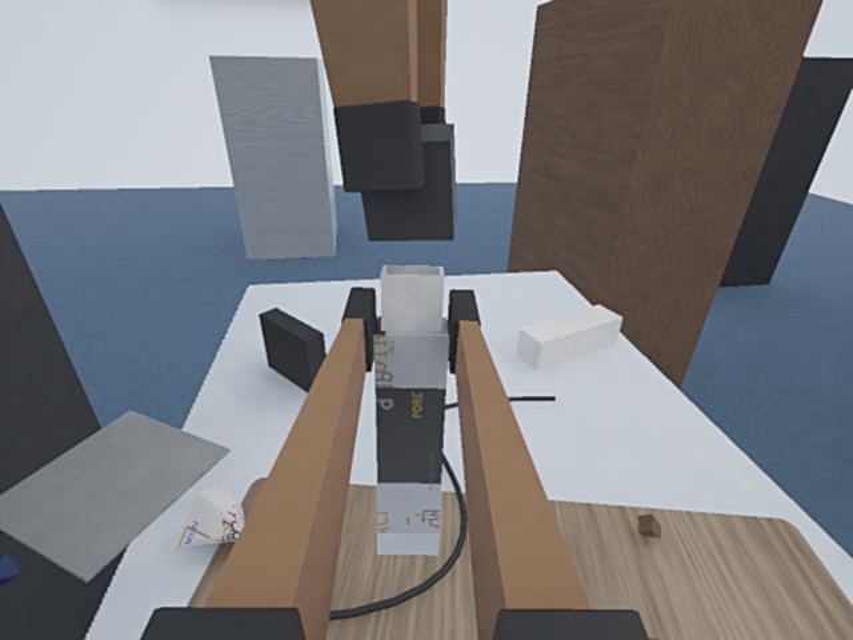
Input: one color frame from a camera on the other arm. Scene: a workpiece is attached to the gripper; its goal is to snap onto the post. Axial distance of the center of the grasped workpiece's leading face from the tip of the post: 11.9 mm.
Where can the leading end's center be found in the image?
(414, 228)
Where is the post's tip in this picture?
(412, 270)
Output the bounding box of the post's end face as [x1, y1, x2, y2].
[380, 265, 444, 276]
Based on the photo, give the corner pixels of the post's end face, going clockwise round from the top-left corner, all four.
(383, 265), (442, 266), (444, 276), (380, 274)
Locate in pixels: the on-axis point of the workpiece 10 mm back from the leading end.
(411, 196)
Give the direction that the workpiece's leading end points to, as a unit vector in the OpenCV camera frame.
[0.07, 0.79, 0.61]
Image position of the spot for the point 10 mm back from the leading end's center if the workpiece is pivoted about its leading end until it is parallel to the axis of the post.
(415, 193)
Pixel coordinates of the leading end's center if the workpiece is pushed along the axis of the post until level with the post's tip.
(413, 267)
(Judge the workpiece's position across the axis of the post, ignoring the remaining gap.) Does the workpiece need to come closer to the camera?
Yes.
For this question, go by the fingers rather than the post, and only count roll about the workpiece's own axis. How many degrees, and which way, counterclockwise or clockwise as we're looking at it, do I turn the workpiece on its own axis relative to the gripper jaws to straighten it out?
8 degrees clockwise
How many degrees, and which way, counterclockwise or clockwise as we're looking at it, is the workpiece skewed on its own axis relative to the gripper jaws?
8 degrees counterclockwise
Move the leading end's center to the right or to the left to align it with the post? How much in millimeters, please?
0.3 mm left
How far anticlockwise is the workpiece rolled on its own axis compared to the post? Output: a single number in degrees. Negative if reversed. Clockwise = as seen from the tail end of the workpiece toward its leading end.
-7
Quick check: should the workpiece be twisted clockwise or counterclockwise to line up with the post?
counterclockwise
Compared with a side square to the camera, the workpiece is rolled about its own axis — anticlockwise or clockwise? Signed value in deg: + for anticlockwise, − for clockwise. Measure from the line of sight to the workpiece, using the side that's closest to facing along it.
-10
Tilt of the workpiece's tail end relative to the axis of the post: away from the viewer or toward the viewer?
toward
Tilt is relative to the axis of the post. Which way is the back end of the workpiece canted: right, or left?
It's canted left.
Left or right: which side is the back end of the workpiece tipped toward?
Left
